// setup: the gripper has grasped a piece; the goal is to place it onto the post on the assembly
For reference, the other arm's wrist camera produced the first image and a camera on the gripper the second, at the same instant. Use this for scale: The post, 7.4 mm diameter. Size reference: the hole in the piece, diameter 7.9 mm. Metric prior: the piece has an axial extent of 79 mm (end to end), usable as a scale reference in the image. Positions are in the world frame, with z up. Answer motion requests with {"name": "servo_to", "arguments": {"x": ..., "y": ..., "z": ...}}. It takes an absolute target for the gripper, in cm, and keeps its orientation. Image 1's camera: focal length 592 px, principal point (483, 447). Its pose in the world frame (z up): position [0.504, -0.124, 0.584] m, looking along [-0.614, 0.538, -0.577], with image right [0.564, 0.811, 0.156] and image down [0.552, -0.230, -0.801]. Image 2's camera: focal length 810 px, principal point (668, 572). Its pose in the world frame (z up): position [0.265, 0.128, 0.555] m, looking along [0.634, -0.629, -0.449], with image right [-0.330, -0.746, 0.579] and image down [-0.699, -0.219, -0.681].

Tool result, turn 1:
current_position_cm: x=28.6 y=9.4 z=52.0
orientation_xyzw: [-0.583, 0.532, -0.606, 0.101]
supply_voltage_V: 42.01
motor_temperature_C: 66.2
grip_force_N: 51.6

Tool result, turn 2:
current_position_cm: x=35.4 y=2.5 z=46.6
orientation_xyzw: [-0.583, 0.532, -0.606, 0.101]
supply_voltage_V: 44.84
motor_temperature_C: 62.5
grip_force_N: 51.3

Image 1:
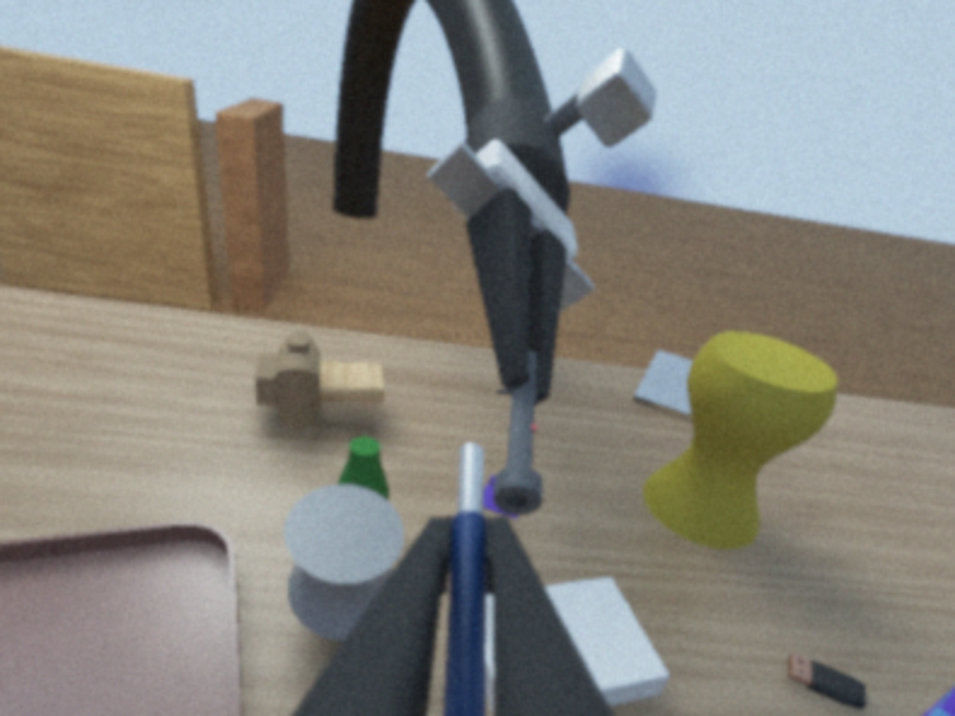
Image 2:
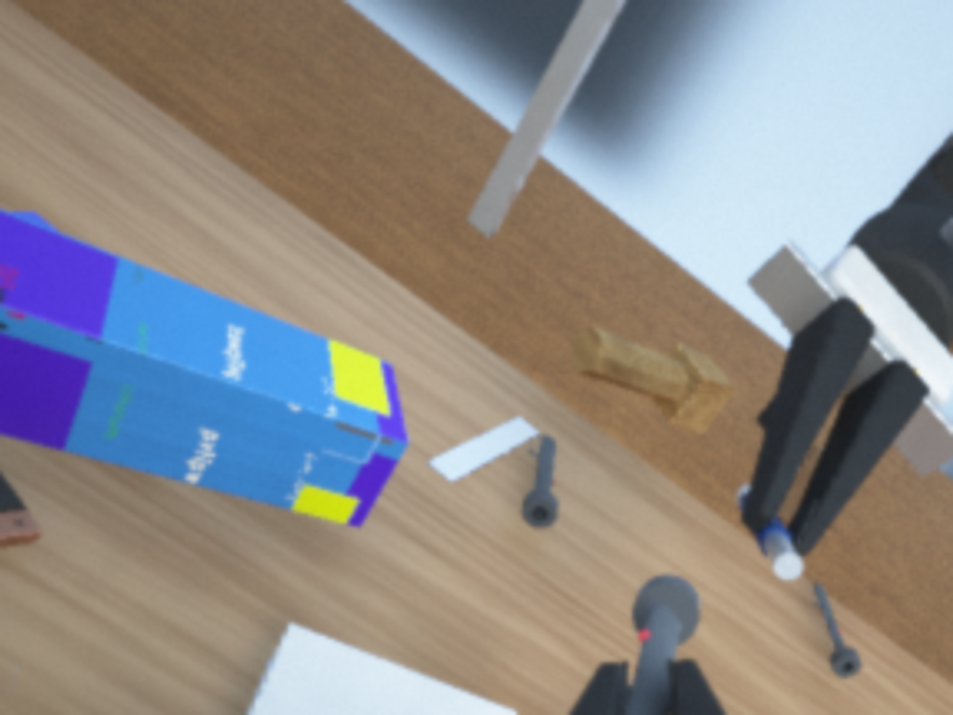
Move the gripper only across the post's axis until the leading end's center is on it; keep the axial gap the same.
{"name": "servo_to", "arguments": {"x": 34.9, "y": 0.5, "z": 49.2}}

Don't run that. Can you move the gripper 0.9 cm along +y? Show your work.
Now at x=35.4 y=2.5 z=46.6
Move by x=0.0 y=0.9 z=0.0
x: 35.4 + 0.0 = 35.4
y: 2.5 + 0.9 = 3.4
z: 46.6 + 0.0 = 46.6
Answer: {"name": "servo_to", "arguments": {"x": 35.4, "y": 3.4, "z": 46.6}}
